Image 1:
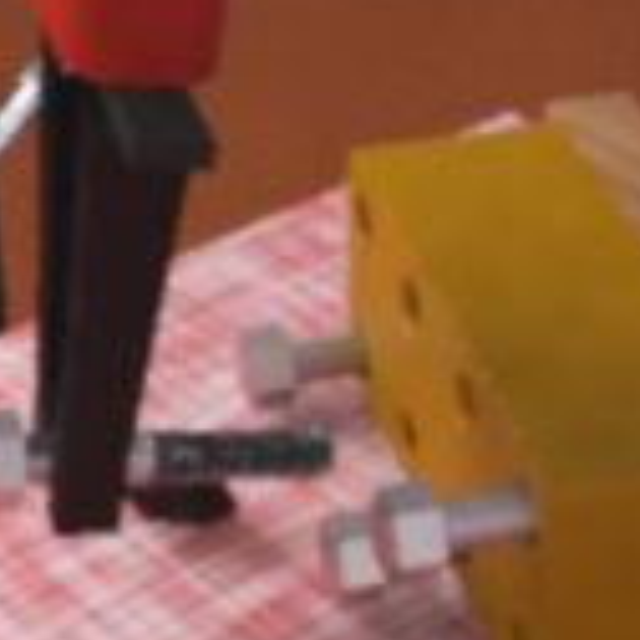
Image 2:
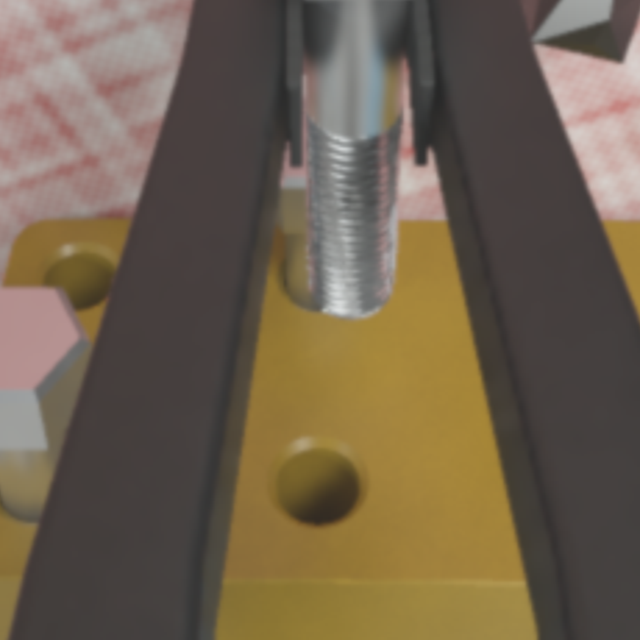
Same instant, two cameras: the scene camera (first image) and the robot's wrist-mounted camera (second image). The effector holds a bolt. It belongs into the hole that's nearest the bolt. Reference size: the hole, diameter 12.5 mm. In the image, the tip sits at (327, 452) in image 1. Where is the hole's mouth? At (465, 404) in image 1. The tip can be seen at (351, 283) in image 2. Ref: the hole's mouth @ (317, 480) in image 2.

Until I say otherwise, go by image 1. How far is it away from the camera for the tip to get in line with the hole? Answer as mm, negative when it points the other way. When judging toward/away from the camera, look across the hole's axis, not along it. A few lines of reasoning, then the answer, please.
Image 1: tip at (327, 452), hole at (465, 404)
Image 2: tip at (351, 283), hole at (317, 480)
Let g be the gap along the axis, d the offset away from image 1's camera, and s the offset downward in image 1
s ≈ 5.5 mm
In image 1 it looks 32.4 mm out along the axis: 0.96 g + 0.28 d = 32.4
In image 2 it looks 5.2 mm across the axis (right is positive): 0.82 d - 0.57 s = 5.2
Solving: g = 30.8 mm, d = 10.2 mm
So: -10.2

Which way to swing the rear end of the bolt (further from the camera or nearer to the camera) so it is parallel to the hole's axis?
Further
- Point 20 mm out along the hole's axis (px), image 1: (379, 418)
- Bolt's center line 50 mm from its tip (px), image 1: (108, 458)
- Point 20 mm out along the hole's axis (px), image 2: (315, 395)
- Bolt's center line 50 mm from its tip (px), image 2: (354, 52)
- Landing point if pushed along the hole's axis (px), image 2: (351, 418)
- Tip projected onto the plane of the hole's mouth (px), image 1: (456, 430)

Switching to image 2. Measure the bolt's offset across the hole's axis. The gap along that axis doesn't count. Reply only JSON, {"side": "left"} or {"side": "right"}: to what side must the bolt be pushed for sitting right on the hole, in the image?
{"side": "left"}
